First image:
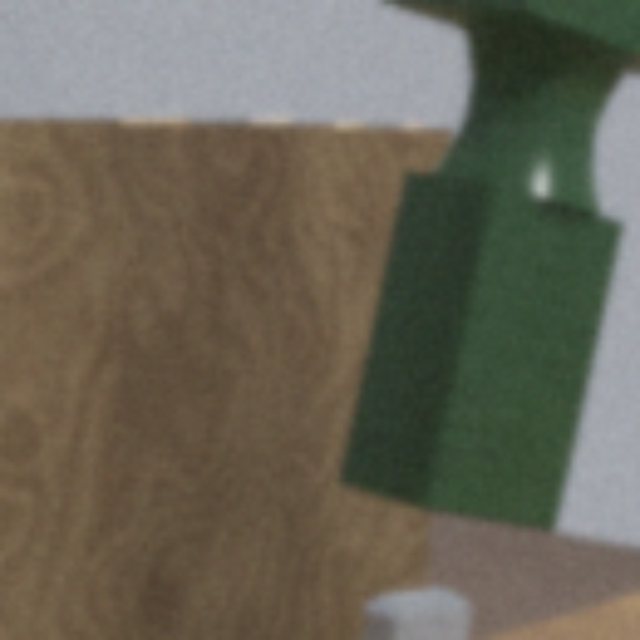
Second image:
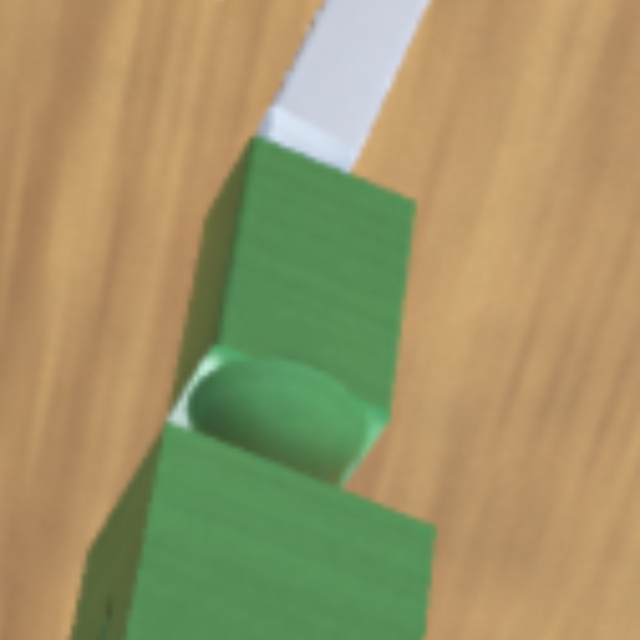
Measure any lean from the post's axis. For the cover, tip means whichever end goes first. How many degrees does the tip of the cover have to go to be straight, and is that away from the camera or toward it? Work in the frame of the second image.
3°, away from the camera
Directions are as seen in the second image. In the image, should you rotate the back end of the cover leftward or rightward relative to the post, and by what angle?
Leftward, 11°
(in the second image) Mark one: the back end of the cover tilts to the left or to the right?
right
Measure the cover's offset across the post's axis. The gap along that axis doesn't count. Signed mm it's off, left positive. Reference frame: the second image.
-2 mm
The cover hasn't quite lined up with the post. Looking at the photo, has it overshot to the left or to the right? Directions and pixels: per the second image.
It has overshot to the right.
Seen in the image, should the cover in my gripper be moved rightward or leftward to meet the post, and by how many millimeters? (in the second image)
Leftward, 2 mm
